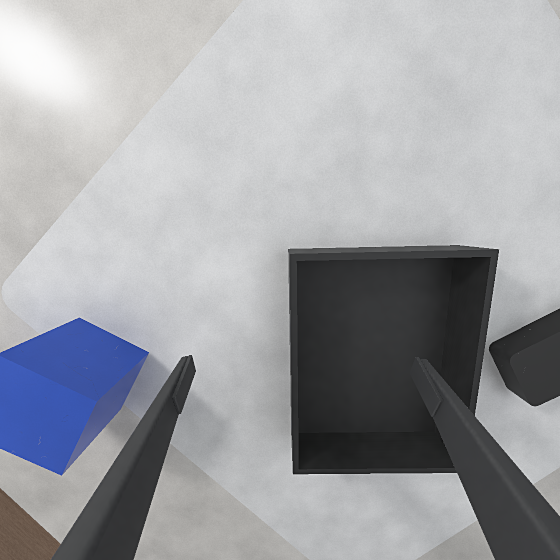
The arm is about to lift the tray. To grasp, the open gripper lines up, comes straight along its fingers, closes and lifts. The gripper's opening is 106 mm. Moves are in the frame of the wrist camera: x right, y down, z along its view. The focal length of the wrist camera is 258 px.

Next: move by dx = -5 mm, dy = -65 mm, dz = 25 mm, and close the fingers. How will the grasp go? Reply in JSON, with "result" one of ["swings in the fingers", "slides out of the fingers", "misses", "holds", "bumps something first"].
{"result": "bumps something first"}

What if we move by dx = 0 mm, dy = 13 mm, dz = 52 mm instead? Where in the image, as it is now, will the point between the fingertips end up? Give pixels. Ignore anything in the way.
(296, 358)

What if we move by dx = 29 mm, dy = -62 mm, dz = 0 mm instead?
(363, 237)
